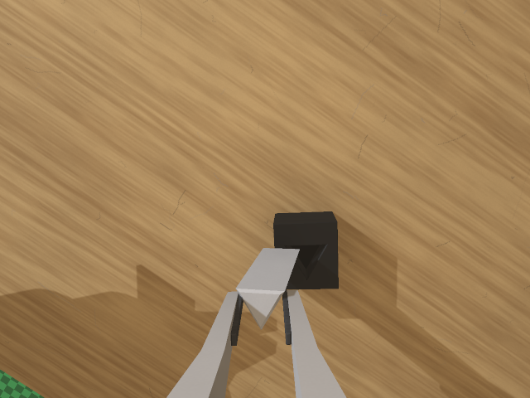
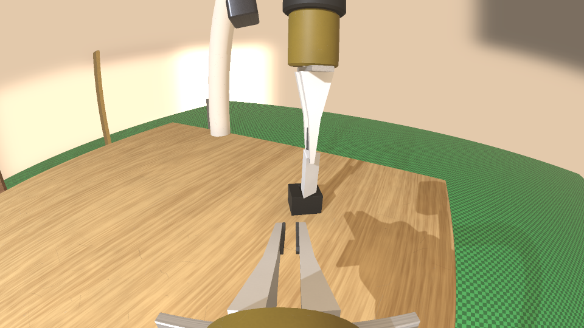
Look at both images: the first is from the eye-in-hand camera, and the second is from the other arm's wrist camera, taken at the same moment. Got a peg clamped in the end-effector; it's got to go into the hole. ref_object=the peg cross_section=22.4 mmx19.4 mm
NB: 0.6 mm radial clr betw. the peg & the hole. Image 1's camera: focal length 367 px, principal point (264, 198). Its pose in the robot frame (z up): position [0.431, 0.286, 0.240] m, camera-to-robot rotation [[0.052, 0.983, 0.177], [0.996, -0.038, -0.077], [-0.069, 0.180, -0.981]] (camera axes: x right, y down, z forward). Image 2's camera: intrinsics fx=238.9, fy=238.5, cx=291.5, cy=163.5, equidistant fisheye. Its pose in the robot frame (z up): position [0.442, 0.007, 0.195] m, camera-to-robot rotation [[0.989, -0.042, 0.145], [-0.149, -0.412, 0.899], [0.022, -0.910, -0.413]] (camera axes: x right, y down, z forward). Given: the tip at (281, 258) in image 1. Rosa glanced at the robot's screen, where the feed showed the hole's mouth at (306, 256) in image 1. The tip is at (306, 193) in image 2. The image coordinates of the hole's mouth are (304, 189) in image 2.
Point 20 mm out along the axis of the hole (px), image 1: (307, 268)
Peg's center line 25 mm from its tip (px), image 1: (274, 273)
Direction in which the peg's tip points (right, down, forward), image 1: [0.20, -0.17, 0.97]
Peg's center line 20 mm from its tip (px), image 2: (307, 181)
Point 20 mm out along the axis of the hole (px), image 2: (305, 177)
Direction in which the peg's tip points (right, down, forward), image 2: [-0.03, 0.85, 0.53]
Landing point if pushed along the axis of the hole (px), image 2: (306, 195)
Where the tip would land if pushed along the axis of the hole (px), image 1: (282, 256)
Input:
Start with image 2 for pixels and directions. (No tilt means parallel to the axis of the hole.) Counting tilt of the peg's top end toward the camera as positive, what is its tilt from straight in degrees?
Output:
7°
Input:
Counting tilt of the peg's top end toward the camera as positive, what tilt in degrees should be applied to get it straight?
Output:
-7°
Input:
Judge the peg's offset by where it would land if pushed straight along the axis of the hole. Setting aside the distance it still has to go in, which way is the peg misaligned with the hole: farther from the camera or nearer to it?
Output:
Nearer
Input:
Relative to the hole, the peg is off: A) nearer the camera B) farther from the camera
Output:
A
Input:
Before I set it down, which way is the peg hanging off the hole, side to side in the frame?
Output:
Right
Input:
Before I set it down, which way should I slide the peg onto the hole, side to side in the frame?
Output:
Left
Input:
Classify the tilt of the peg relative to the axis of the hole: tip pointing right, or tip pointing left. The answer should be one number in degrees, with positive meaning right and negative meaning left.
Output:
-1
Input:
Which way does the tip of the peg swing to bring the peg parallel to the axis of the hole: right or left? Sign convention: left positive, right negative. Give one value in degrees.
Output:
-1
